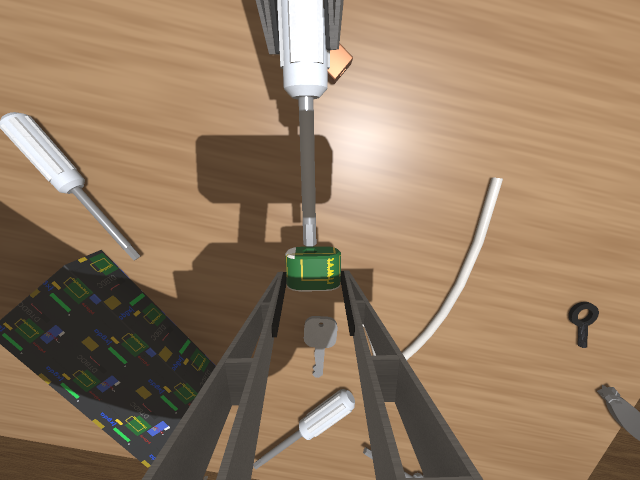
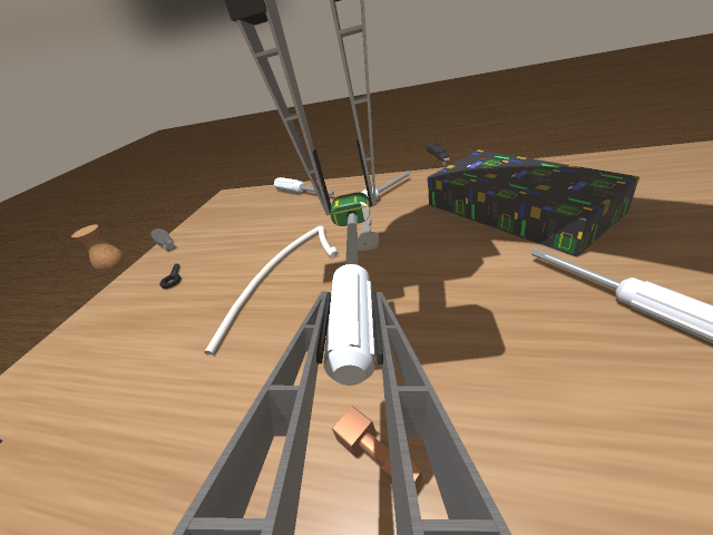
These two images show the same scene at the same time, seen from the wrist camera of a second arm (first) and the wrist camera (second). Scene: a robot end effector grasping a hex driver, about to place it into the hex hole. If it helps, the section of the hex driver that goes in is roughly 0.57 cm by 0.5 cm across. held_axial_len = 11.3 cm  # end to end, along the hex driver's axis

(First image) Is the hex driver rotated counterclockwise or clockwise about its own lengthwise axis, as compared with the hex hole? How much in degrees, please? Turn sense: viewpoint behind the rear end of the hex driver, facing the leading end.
Can't tell exactly from this view: somewhere between 21° clockwise and 10° counterclockwise. A closer look or another angle would help.

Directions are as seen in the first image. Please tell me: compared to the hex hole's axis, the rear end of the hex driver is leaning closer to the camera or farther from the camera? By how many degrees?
0°

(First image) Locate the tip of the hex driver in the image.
[309, 244]

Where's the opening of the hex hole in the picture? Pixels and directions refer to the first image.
[310, 250]

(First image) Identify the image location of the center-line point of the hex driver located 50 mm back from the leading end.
[306, 123]

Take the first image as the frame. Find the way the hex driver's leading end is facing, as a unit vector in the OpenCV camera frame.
[0.01, 0.95, 0.30]

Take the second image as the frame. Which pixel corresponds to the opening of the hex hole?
[352, 215]

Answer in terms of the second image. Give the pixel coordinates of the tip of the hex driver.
[352, 217]

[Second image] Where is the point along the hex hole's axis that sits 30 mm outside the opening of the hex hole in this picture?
[351, 239]

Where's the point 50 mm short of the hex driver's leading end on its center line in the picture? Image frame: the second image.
[351, 263]

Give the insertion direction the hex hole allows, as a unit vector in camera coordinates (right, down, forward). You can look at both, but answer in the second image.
[0.00, -0.57, 0.82]

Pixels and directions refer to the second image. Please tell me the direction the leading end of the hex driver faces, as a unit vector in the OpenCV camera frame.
[0.00, -0.58, 0.82]

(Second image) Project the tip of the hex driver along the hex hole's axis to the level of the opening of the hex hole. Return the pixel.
[352, 214]

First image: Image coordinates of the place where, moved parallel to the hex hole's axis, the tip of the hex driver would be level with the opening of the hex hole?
[310, 250]

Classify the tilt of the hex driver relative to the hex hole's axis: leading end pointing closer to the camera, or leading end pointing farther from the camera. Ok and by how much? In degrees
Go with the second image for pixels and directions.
0°

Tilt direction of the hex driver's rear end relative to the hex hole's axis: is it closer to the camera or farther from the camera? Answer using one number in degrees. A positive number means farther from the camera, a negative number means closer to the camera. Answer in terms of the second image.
0
